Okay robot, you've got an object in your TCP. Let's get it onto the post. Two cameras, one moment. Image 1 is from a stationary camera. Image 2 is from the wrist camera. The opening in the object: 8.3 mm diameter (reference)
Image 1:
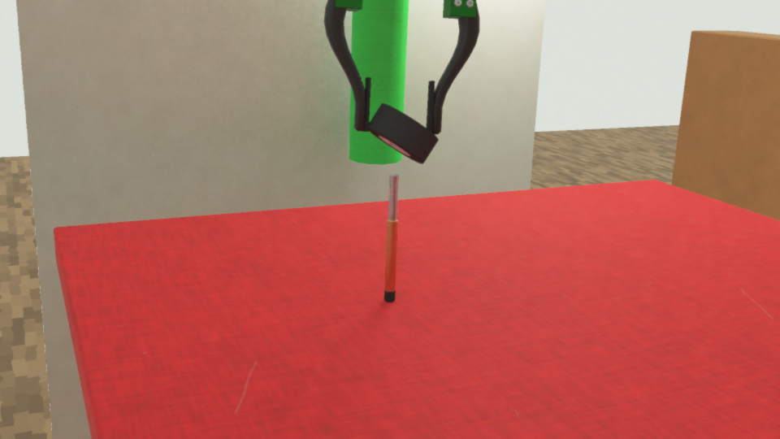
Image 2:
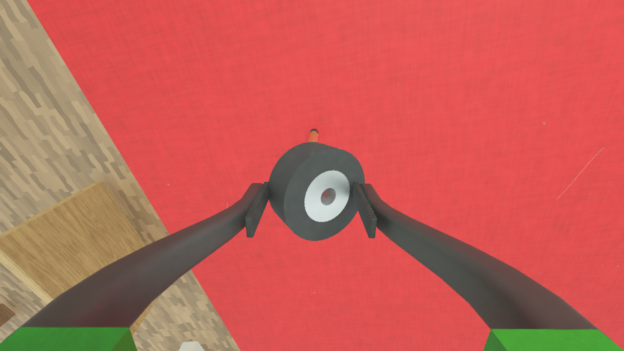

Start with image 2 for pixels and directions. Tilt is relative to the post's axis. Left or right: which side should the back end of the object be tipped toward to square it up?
Left

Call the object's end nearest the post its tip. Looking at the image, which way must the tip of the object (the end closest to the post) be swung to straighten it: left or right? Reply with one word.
right

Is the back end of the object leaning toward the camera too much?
Yes

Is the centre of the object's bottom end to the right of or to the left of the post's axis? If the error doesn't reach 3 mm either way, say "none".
none

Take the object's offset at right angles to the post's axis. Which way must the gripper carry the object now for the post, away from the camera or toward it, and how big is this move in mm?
Away from the camera, 4 mm.

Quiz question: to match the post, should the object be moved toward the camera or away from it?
Away from it
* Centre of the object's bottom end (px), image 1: (394, 146)
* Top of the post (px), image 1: (394, 174)
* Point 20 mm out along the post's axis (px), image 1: (395, 144)
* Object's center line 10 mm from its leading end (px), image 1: (402, 133)
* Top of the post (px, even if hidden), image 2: (308, 175)
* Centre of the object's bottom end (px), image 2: (307, 184)
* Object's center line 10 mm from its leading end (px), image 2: (318, 190)
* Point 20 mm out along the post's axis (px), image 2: (306, 192)
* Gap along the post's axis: 18 mm
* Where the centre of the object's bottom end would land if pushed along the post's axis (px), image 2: (309, 168)
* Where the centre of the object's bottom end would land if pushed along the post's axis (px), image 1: (393, 173)
